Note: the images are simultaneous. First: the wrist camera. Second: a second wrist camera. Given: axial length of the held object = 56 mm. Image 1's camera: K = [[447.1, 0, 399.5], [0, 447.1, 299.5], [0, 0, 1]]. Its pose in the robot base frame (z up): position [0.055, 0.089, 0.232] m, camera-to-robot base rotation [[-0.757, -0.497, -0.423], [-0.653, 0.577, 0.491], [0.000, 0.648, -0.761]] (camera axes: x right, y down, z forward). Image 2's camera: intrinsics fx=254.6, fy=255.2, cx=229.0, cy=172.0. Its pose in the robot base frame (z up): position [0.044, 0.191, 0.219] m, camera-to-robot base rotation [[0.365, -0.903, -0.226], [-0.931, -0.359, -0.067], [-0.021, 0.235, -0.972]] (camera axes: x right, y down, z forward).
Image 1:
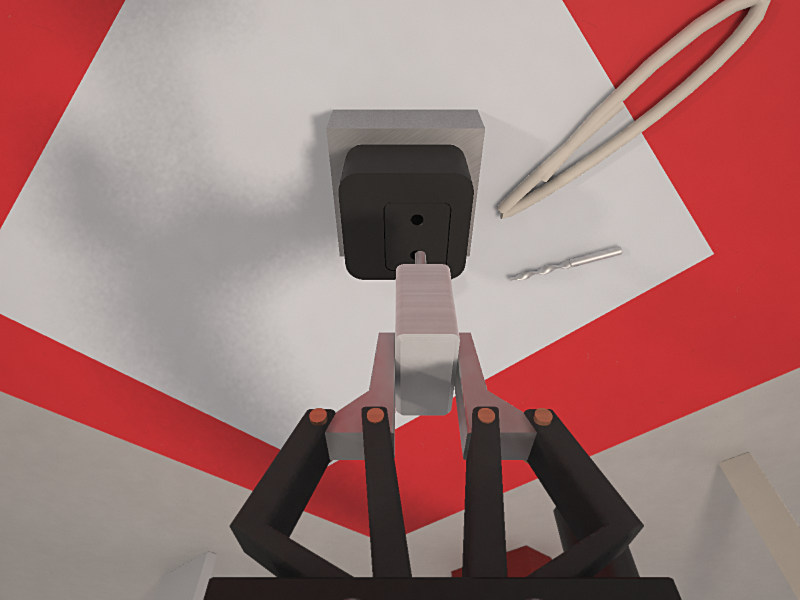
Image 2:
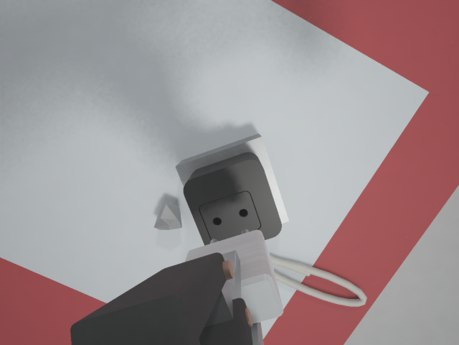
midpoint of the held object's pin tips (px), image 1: (419, 273)
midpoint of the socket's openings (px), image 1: (416, 238)
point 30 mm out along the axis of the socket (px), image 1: (418, 278)
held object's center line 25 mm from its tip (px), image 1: (421, 314)
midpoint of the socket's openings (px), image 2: (230, 217)
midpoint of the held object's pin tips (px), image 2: (229, 236)
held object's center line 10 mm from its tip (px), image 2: (229, 245)
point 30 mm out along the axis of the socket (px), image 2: (229, 239)
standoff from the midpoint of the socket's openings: 26.8 mm
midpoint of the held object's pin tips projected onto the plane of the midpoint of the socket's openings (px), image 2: (230, 217)
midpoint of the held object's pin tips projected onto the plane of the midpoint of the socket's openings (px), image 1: (417, 238)
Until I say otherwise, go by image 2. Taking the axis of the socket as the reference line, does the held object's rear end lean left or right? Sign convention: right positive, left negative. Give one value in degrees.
0
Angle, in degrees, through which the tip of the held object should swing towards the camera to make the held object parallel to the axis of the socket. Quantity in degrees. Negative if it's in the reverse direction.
0
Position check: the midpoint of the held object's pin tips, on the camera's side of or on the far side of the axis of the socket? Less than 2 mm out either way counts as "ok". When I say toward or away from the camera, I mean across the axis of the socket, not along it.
ok
